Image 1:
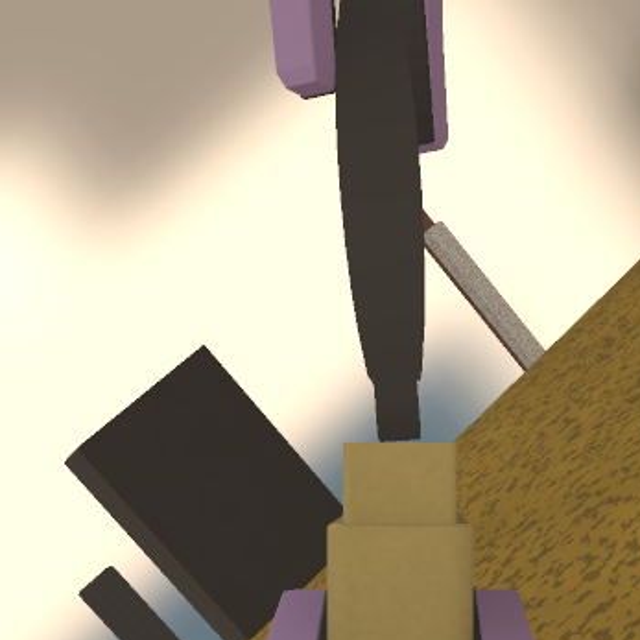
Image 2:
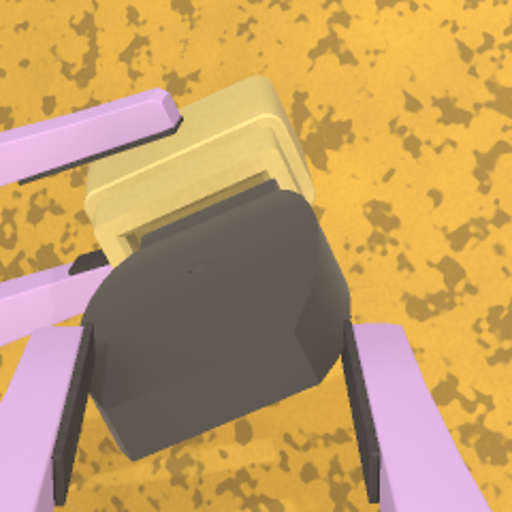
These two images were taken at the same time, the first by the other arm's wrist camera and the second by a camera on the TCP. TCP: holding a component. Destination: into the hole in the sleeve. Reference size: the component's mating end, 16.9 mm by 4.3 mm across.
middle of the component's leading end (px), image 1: (400, 440)
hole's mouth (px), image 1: (401, 444)
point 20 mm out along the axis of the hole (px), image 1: (401, 254)
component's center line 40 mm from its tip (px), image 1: (372, 63)
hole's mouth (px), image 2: (202, 226)
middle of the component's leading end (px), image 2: (216, 221)
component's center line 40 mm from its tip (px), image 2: (212, 378)
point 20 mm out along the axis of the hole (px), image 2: (209, 304)
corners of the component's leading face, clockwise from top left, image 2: (145, 234), (272, 178), (286, 209), (160, 263)
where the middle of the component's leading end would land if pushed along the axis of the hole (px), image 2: (215, 220)
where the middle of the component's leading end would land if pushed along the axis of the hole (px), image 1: (400, 445)
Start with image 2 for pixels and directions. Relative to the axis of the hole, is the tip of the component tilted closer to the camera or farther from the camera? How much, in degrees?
farther, 4°
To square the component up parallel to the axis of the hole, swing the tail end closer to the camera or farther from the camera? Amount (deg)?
farther, 4°
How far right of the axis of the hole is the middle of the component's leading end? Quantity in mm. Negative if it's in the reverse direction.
+2
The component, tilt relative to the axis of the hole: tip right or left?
right
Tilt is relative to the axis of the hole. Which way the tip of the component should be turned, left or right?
It should be turned to the left.
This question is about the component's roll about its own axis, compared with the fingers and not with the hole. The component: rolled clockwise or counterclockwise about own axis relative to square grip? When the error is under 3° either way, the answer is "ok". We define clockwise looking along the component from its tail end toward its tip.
counterclockwise
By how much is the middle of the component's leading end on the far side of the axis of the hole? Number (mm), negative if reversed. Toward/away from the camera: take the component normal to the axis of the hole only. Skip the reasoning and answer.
-1
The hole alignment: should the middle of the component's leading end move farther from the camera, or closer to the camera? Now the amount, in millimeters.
farther, 1 mm
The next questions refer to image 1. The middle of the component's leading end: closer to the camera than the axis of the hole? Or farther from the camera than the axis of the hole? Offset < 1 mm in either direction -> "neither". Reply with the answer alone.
farther
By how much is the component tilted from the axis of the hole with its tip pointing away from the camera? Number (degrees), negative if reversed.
+1
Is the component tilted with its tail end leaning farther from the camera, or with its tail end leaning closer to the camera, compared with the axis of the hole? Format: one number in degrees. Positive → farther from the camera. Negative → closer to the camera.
-1
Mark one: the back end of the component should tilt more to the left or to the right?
right
